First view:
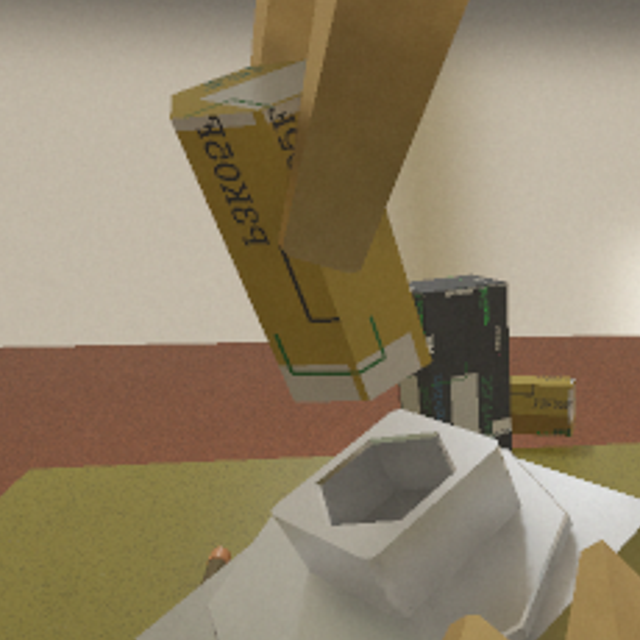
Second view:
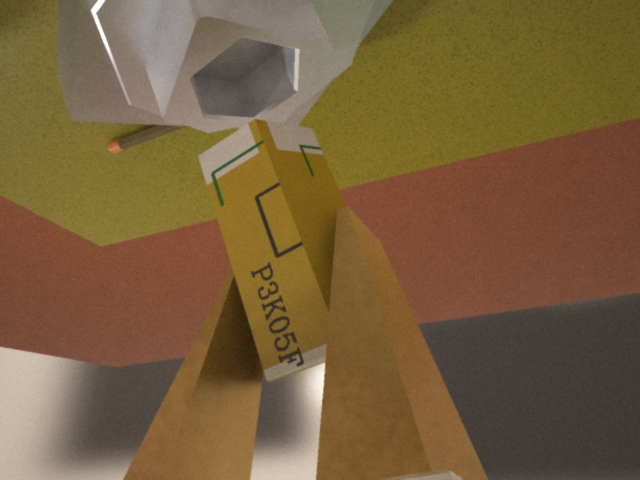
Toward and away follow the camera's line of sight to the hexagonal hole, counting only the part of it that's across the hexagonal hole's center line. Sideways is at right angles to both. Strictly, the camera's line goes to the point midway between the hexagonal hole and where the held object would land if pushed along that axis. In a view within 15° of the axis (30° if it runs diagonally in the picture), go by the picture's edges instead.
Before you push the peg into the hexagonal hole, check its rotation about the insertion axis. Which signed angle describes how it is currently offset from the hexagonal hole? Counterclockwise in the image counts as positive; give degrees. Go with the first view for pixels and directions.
-3°
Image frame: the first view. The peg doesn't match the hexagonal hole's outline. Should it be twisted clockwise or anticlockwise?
anticlockwise
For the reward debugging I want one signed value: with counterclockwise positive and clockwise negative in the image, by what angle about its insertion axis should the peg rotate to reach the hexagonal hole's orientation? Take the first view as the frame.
3°
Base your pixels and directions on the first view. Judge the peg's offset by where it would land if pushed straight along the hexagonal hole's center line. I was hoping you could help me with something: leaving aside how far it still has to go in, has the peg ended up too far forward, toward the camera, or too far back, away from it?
back
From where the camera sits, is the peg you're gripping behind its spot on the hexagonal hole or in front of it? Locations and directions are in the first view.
Behind
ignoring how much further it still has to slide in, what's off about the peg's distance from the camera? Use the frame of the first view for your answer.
it's too far
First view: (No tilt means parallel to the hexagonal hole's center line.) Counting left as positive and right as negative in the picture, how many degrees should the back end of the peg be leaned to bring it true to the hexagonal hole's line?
5°
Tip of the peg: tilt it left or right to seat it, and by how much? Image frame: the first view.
Right by 5°
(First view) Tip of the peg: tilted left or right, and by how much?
Left by 5°
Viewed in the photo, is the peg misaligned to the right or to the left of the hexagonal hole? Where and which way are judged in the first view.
Right
